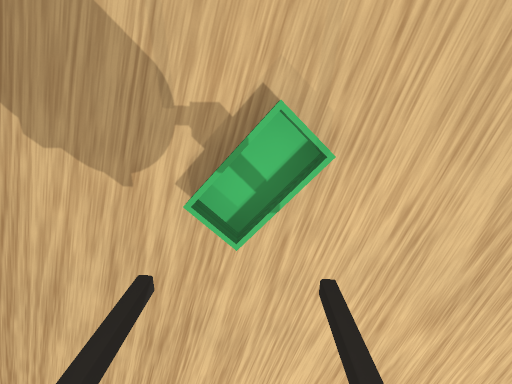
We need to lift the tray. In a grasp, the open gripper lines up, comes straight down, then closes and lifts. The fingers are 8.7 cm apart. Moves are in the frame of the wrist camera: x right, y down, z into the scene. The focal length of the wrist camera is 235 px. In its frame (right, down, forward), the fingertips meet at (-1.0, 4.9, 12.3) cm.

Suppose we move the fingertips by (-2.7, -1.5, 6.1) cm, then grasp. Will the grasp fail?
Yes

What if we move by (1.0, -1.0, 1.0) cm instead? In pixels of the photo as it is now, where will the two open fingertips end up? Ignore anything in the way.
(179, 258) and (332, 261)

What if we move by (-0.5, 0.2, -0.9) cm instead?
(135, 293) and (313, 297)
